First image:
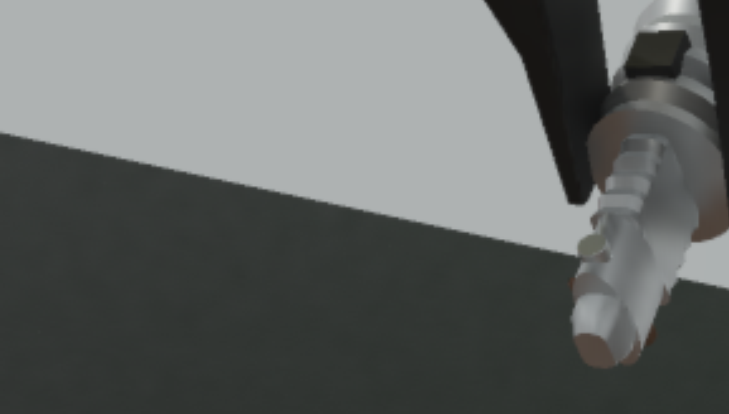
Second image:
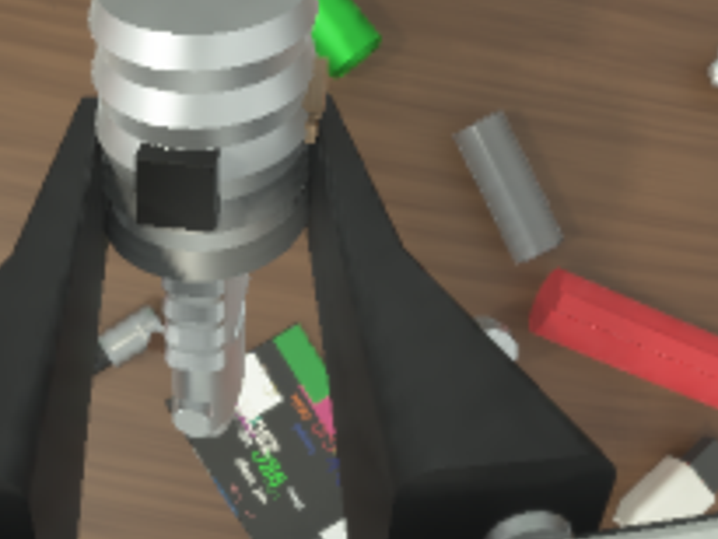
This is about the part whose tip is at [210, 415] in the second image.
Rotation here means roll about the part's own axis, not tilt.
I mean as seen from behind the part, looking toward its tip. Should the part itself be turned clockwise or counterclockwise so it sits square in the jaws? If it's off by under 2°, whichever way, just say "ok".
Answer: Counterclockwise
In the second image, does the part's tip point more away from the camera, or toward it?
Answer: Away
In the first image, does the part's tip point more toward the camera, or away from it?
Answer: Toward
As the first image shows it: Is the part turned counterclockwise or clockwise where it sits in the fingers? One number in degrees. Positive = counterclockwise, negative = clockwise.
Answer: 11
